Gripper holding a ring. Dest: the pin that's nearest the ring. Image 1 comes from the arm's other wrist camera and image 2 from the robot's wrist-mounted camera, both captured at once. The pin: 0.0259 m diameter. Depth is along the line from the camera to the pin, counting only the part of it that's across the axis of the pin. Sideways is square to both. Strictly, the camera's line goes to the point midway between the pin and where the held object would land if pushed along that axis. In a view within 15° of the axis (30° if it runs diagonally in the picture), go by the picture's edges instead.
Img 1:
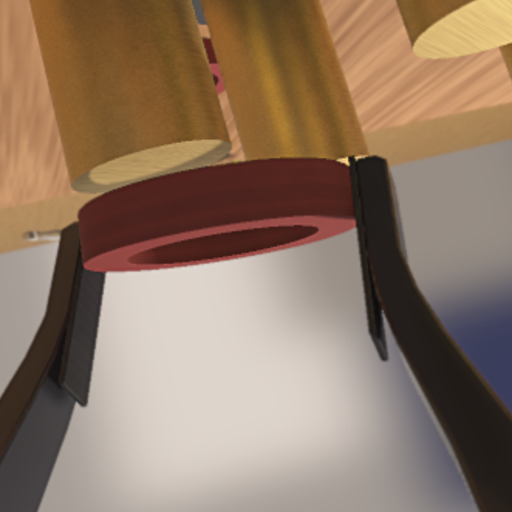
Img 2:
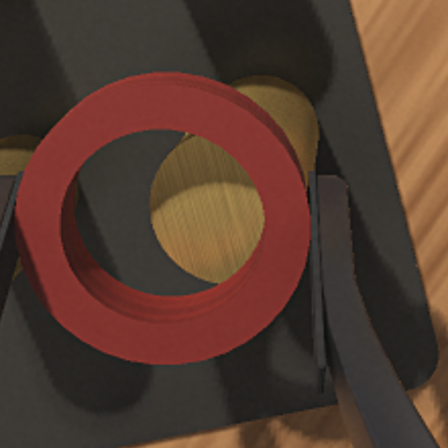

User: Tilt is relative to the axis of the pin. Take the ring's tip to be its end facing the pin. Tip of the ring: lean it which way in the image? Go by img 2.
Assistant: Right

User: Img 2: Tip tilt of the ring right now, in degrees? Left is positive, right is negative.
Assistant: +6°

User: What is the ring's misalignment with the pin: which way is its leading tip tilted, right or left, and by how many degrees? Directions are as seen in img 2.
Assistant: Left, 6 degrees

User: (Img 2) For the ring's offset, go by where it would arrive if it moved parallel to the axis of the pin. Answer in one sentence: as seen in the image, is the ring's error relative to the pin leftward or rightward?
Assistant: Its error is leftward.

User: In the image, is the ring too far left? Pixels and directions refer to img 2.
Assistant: Yes
